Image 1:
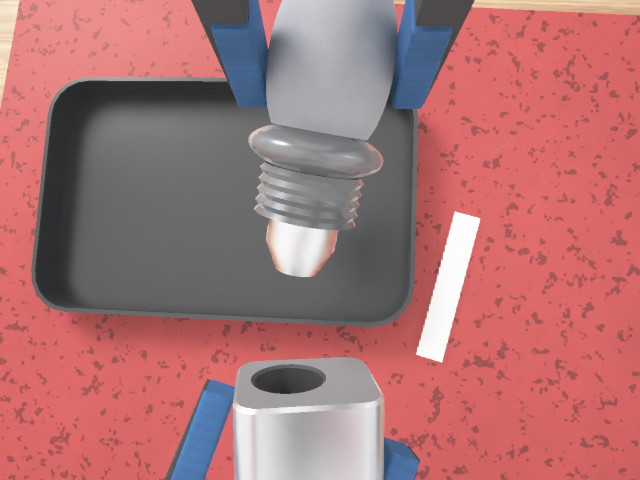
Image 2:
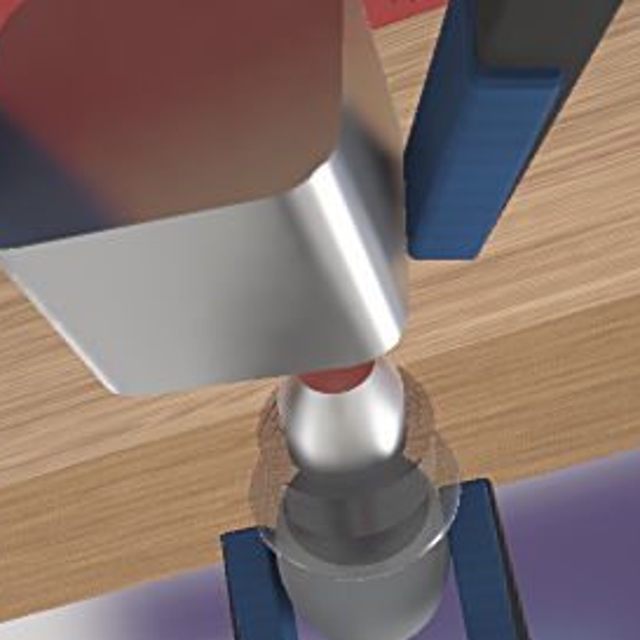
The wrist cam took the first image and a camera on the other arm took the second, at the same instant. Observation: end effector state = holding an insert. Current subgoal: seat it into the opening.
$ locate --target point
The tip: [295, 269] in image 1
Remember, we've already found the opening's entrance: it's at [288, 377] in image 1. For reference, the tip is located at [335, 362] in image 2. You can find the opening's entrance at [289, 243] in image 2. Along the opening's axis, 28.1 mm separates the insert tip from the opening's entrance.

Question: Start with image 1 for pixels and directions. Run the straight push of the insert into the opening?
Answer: Not yet. Swing the insert's rear end 10 deg to the left and 7 deg further from the camera, pivoting on its tip. Shift the insert 2.2 mm to the left and 1.6 mm nearer to the camera. Then slide it straight in.
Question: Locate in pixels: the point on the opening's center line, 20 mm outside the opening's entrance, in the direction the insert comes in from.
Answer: [287, 302]
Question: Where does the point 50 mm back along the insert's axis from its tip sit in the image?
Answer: [330, 67]
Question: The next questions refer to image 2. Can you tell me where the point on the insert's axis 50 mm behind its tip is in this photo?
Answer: [362, 549]
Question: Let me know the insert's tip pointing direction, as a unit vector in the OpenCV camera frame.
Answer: [-0.19, -0.49, -0.85]
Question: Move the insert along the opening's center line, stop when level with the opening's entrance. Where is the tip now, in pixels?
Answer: [270, 235]
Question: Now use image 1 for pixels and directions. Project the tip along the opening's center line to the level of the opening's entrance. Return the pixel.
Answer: [296, 375]
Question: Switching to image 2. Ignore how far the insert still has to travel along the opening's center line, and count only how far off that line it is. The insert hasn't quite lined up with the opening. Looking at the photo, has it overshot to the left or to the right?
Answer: It has overshot to the left.
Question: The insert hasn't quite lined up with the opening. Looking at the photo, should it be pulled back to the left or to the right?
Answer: It should be pulled back to the right.
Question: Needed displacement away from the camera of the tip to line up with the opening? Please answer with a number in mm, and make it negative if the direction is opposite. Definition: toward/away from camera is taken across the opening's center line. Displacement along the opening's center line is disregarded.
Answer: -2.3
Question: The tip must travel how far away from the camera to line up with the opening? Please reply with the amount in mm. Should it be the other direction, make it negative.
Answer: -2.3
